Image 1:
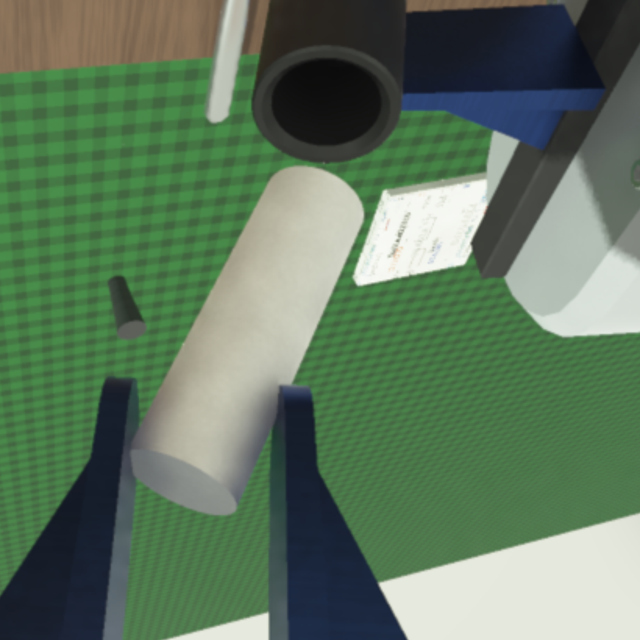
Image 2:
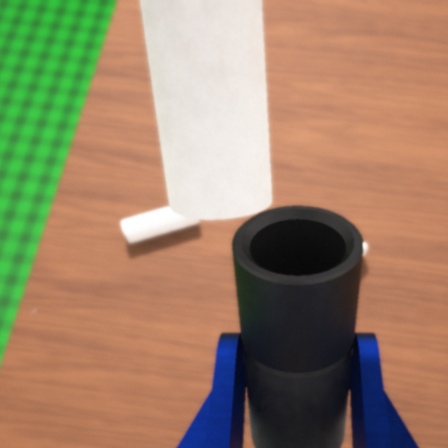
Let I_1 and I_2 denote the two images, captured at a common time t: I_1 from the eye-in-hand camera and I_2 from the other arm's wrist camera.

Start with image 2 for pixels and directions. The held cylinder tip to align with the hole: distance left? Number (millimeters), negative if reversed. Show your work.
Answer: Tip at (221, 202), hole at (297, 239)
Gap along the axis ≈ 6.9 mm
Pushed straight in, it lands at (225, 242)
Its miss has a component of 72.1 px left
Scale that way ≈ 6.66 px/mm
Offset = 72.1 / 6.66 = 10.8 mm
Answer: -10.8
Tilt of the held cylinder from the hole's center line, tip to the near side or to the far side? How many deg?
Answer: Near side, 15 deg
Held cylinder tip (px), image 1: (314, 205)
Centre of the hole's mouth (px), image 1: (324, 111)
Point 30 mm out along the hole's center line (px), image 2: (297, 22)
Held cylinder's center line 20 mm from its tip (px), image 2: (205, 45)
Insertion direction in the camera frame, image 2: [0.00, 0.72, 0.69]
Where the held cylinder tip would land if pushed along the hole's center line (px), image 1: (318, 169)
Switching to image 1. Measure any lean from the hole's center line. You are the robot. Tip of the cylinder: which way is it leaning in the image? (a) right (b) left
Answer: a
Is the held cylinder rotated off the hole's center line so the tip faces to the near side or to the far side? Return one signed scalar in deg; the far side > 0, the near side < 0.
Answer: -1
